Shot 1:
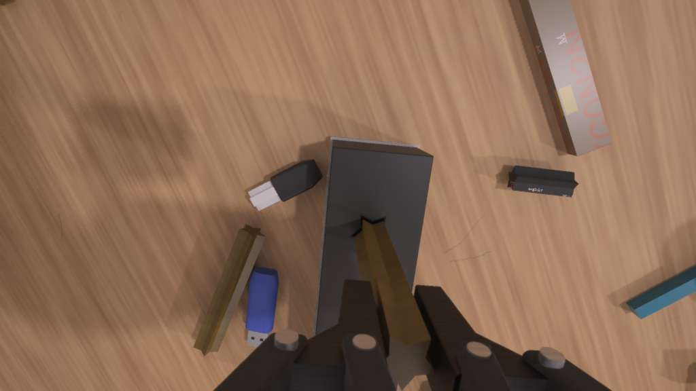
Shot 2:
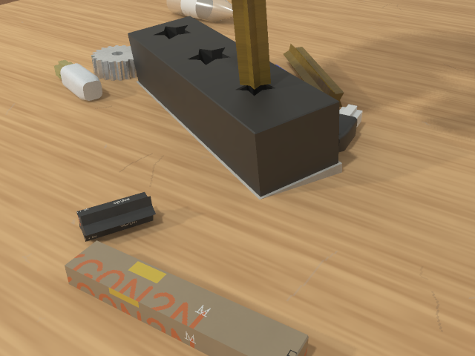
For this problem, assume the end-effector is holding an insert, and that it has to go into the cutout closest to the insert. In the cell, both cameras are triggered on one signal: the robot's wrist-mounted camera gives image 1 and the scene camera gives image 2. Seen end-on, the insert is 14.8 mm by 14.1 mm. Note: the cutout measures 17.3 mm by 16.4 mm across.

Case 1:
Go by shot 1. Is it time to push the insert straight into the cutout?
Yes. It's lined up and straight, so slide it straight in.
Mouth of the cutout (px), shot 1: (371, 232)
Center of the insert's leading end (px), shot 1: (371, 233)
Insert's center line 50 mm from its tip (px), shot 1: (386, 289)
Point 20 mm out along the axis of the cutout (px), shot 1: (375, 249)
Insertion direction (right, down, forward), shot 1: [-0.02, -0.24, 0.97]
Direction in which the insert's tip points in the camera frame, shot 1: [-0.02, -0.25, 0.97]
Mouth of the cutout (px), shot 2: (255, 86)
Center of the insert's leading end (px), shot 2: (255, 82)
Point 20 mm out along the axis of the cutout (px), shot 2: (252, 46)
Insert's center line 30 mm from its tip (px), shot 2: (250, 20)
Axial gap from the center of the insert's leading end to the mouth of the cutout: 0.2 cm
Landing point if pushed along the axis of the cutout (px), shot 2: (256, 86)
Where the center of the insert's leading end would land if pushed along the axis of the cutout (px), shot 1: (370, 232)
